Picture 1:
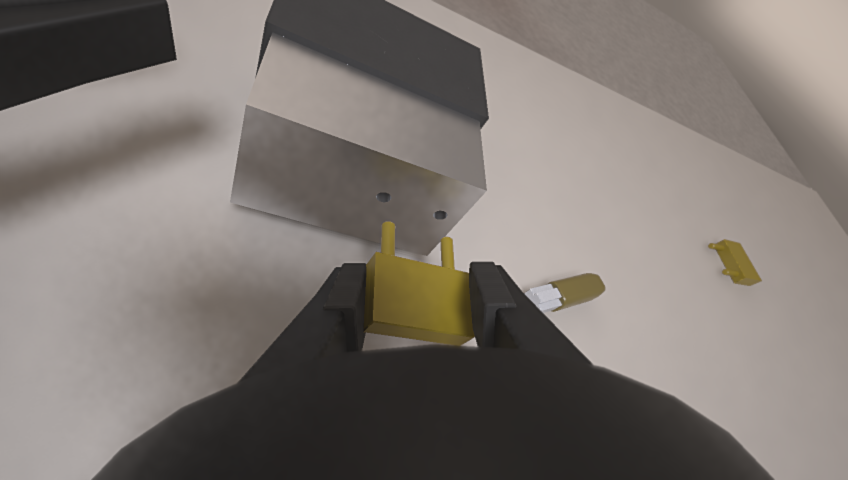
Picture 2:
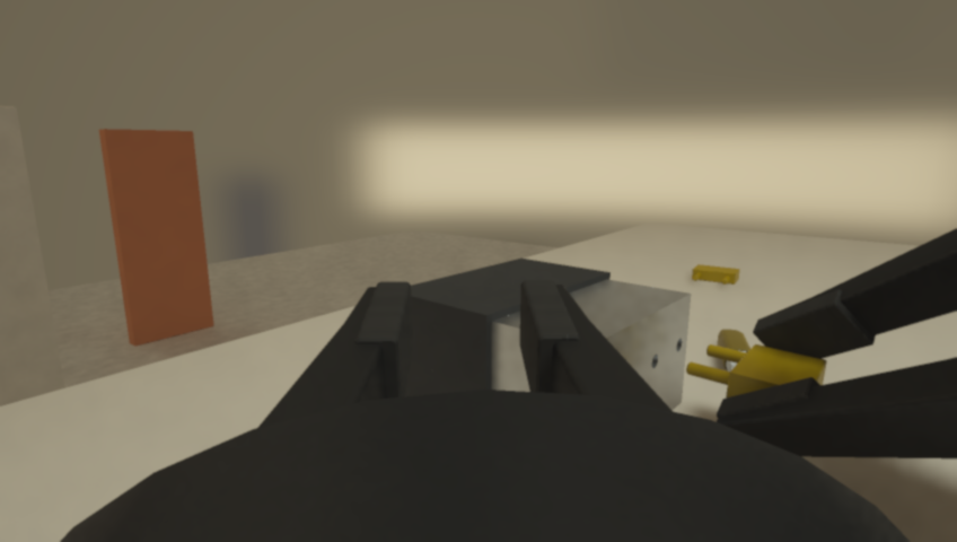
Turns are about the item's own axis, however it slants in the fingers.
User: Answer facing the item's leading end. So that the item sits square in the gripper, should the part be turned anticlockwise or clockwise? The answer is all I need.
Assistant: Clockwise

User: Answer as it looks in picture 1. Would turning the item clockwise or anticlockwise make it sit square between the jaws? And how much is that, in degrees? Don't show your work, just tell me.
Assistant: 26 degrees anticlockwise
